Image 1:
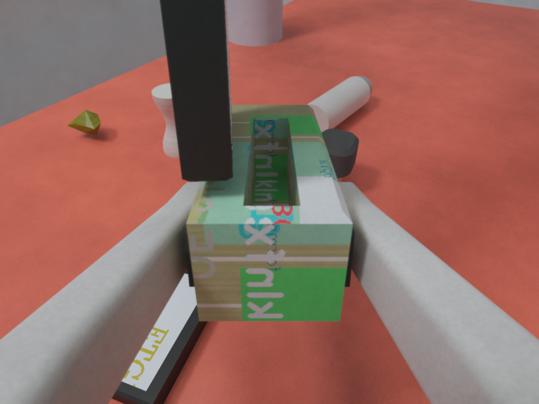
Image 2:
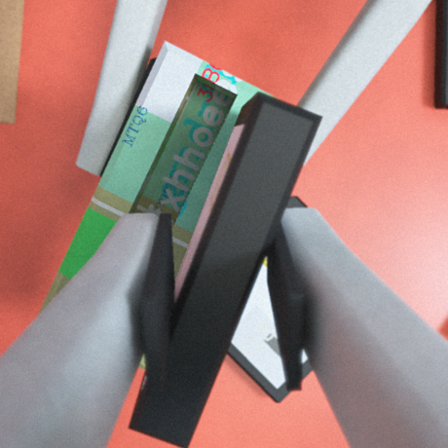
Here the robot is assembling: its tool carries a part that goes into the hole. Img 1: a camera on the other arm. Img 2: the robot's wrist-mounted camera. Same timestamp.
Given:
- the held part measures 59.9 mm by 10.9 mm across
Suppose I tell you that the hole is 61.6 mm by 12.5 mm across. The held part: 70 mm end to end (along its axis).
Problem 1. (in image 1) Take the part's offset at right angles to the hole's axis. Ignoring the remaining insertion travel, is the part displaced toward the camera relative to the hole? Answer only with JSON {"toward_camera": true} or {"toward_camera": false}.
{"toward_camera": false}

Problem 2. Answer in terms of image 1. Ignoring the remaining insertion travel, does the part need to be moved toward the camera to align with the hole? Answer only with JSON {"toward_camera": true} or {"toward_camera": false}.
{"toward_camera": true}

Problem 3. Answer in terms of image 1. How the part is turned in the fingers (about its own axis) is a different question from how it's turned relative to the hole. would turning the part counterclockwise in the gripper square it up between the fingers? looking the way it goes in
yes

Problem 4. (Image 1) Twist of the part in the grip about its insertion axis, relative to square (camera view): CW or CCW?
CW

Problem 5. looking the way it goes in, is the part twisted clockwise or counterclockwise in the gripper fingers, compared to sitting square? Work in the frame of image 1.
clockwise

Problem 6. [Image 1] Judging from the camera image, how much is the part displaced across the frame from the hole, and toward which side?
16.5 mm toward the left

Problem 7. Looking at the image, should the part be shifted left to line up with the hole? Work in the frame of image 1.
No

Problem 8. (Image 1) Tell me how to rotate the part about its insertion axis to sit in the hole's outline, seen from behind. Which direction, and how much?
Clockwise, 5 degrees

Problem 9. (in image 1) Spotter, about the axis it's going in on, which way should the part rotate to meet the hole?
Clockwise
